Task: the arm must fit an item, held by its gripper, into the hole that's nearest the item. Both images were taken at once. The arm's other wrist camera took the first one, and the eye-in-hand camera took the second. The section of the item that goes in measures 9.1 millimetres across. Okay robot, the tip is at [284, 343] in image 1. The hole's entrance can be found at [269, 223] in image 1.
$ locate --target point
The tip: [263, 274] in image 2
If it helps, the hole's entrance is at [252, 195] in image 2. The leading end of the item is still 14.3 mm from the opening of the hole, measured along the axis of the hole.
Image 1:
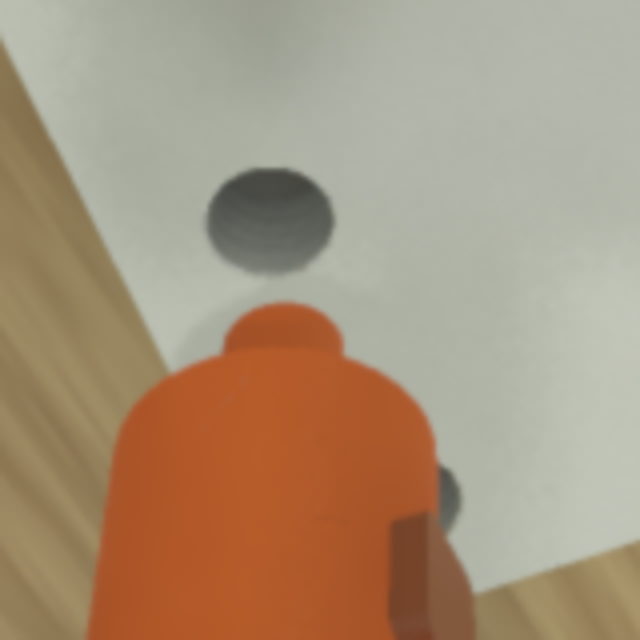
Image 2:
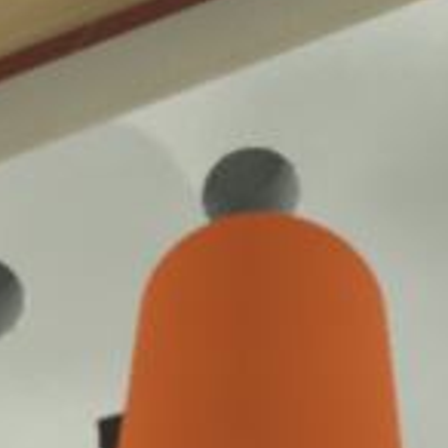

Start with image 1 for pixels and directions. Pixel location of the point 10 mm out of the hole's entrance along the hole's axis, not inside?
[262, 298]

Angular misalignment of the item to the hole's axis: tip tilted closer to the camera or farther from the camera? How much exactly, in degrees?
9° closer

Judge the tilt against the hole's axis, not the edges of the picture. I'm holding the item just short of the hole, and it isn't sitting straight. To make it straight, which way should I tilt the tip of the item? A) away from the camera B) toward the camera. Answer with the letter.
A

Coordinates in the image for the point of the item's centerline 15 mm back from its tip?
[273, 508]

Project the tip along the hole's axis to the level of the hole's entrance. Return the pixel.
[293, 232]

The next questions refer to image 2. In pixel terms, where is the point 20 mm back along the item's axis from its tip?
[261, 377]

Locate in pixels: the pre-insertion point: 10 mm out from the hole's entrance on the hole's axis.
[267, 236]

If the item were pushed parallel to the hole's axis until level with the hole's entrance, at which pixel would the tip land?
[242, 212]

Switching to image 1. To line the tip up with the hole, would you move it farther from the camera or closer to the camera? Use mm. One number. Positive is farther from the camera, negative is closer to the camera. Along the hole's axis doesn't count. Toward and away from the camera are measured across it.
-1

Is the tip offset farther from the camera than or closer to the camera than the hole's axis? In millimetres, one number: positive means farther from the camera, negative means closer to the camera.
1

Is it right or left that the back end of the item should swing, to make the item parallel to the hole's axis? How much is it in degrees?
1° left

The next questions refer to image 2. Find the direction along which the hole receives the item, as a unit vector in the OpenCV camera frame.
[-0.15, -0.58, 0.80]

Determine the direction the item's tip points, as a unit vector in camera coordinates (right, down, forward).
[0.01, -0.59, 0.81]
